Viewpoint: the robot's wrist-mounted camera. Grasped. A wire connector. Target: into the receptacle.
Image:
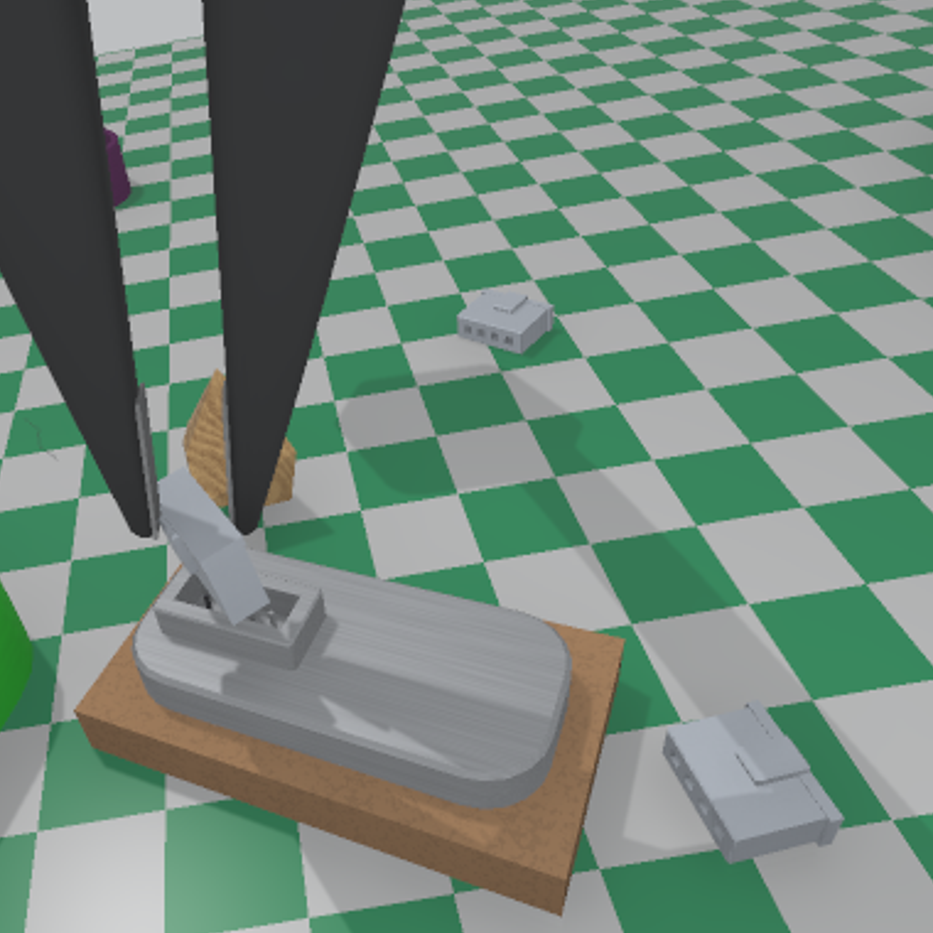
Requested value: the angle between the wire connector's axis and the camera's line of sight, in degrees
46°
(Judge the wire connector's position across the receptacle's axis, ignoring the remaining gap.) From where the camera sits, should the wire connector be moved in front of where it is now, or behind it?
behind
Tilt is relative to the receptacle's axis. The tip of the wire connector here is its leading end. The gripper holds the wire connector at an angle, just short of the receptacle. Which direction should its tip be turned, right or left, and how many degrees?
Left, 8 degrees
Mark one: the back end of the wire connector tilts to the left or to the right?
left
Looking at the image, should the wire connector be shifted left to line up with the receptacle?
No
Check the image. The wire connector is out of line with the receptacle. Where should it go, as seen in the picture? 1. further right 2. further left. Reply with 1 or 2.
1
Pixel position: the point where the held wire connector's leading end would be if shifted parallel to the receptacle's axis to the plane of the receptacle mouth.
(232, 605)
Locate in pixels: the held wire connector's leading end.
(224, 579)
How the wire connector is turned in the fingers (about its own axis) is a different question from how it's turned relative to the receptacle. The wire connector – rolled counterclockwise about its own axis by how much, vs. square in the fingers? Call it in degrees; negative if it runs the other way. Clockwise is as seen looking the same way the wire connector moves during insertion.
28
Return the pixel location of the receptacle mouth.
(236, 597)
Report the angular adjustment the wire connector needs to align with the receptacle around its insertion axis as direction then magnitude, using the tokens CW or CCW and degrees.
CCW 35
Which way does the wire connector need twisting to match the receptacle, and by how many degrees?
Counterclockwise, 35°
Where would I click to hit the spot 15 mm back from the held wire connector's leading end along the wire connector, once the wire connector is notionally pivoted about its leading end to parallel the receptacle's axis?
(206, 510)
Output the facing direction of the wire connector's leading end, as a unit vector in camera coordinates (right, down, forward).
[0.27, 0.70, 0.66]
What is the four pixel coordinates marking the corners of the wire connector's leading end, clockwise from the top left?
(183, 557), (216, 536), (270, 603), (234, 626)
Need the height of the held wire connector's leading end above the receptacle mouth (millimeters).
6 mm
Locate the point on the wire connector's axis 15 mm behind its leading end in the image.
(193, 515)
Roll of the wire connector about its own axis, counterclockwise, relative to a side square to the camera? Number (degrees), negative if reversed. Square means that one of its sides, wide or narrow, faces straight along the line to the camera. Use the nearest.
8
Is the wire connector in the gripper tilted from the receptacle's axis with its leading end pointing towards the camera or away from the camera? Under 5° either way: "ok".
ok
